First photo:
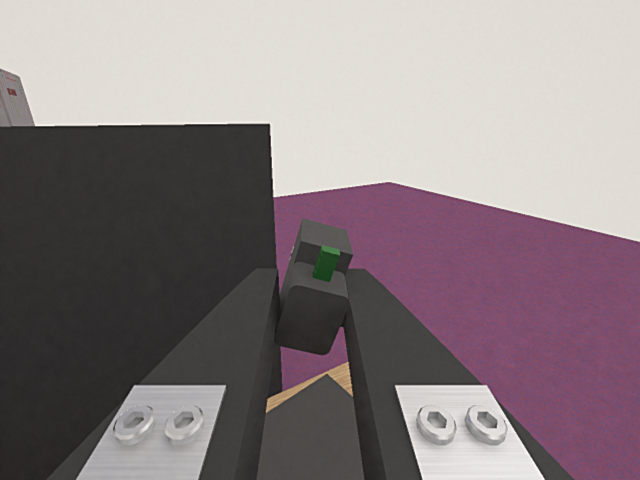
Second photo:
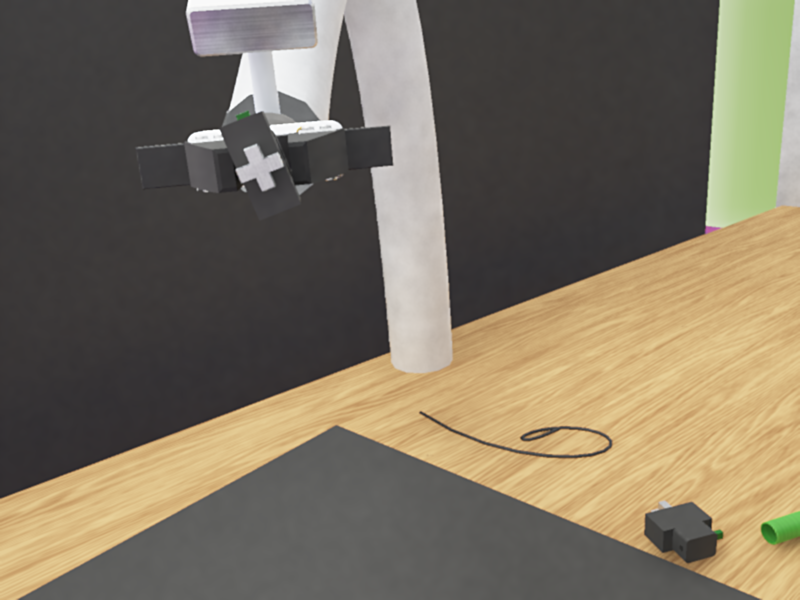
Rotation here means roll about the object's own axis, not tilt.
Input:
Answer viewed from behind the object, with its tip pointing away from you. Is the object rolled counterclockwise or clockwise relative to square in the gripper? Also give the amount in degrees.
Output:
16° clockwise
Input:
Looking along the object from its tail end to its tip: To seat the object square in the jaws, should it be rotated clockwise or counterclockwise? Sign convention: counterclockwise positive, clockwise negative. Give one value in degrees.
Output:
16
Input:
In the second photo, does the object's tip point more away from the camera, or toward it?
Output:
Toward
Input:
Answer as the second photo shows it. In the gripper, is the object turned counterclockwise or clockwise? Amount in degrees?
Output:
16° counterclockwise
